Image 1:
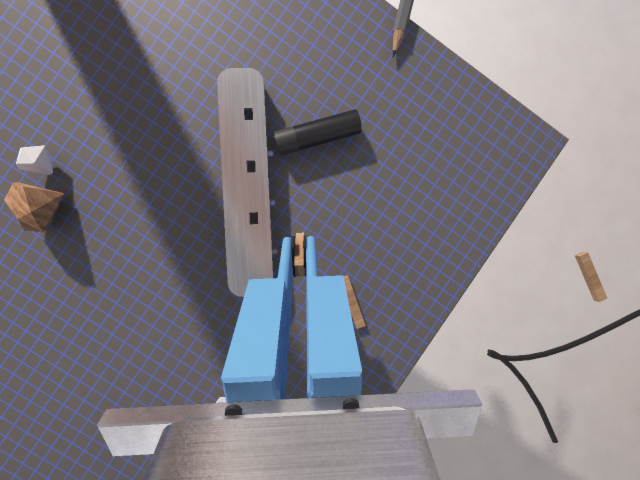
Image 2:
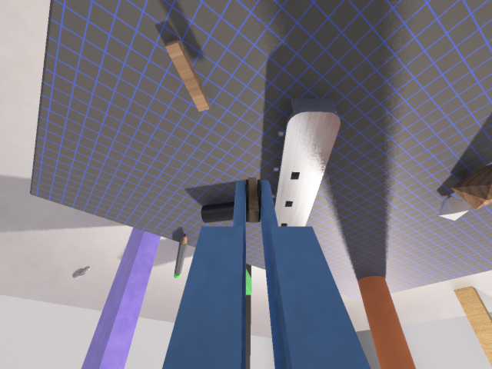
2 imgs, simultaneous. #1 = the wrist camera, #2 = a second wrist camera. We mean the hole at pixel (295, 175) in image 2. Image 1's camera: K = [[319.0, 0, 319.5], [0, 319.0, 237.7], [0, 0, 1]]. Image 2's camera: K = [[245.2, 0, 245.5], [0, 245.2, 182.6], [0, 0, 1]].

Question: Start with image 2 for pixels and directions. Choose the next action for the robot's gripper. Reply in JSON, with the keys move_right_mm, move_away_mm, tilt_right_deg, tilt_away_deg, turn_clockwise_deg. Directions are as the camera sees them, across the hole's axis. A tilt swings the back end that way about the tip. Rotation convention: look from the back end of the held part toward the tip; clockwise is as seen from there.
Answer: {"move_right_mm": 31.4, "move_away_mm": 19.5, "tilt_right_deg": -5, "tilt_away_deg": 24, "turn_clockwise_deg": 0}
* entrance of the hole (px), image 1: (253, 218)
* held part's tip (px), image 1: (300, 237)
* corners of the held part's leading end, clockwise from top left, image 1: (296, 232), (303, 232), (304, 242), (296, 243)
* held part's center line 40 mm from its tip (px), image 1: (299, 268)
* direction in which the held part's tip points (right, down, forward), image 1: [-0.04, -0.44, 0.90]
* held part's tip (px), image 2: (252, 182)
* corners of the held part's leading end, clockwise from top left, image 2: (248, 177), (255, 177), (255, 187), (248, 187)
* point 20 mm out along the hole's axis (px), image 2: (297, 196)
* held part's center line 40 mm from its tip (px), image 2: (253, 214)
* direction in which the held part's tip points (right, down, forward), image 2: [0.00, -0.43, 0.90]
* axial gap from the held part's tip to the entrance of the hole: 20.3 mm
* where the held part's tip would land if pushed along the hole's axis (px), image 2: (252, 161)
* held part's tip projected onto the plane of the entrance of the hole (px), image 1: (300, 237)
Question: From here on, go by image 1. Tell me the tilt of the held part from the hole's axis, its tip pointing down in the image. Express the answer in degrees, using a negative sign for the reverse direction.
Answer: -24
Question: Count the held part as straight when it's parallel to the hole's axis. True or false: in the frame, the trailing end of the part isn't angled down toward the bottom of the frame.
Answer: False
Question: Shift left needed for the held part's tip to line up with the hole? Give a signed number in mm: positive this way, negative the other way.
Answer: 34.3
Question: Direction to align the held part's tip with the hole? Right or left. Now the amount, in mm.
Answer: left, 34.3 mm
